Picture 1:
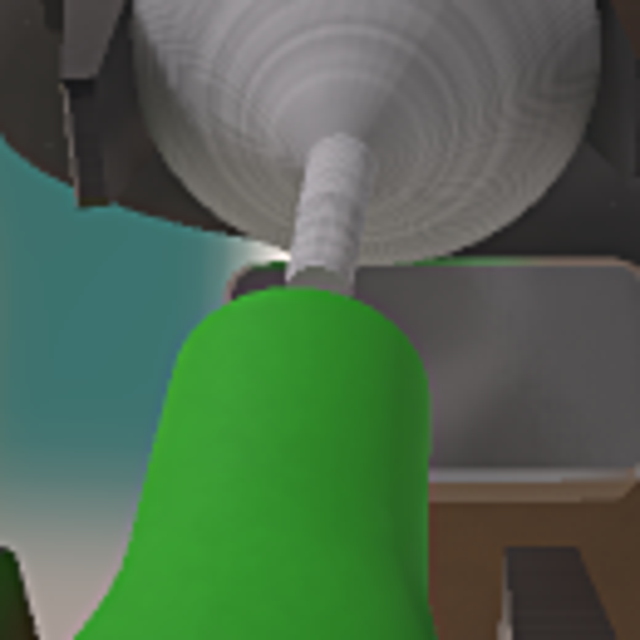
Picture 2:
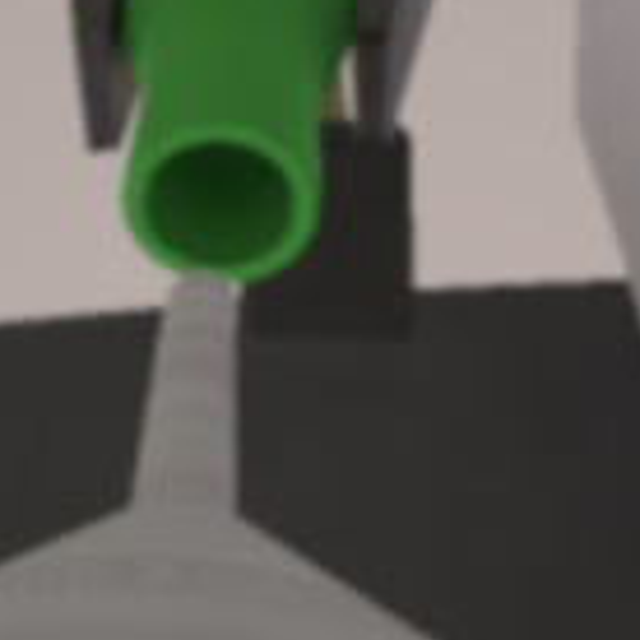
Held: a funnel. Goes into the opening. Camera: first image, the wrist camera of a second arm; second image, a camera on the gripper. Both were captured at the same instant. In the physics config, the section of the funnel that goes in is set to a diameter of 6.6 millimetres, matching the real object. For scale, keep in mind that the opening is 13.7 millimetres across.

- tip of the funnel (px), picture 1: [316, 295]
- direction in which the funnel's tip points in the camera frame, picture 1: [-0.01, 0.62, -0.79]
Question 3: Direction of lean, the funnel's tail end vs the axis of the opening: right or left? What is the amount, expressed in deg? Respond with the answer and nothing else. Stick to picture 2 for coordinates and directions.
0°
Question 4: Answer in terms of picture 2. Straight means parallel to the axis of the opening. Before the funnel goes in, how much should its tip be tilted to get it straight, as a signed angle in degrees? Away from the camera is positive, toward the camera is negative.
-3°
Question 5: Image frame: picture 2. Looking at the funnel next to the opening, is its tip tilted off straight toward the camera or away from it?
Its tip is tilted off away from the camera.
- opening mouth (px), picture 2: [219, 206]
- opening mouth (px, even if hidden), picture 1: [300, 395]
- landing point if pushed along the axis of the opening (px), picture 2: [214, 181]
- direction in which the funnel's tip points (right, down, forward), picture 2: [-0.04, -0.71, 0.70]
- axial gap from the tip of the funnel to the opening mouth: 17 mm
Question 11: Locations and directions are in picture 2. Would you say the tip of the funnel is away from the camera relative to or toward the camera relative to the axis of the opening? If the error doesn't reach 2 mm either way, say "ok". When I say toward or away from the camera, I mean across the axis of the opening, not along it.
toward
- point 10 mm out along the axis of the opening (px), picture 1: [311, 316]
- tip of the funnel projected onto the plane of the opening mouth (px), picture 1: [298, 425]
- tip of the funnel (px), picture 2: [201, 300]
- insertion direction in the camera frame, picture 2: [-0.03, -0.75, 0.66]
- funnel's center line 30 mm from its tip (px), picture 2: [177, 581]
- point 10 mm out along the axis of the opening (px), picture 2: [212, 272]
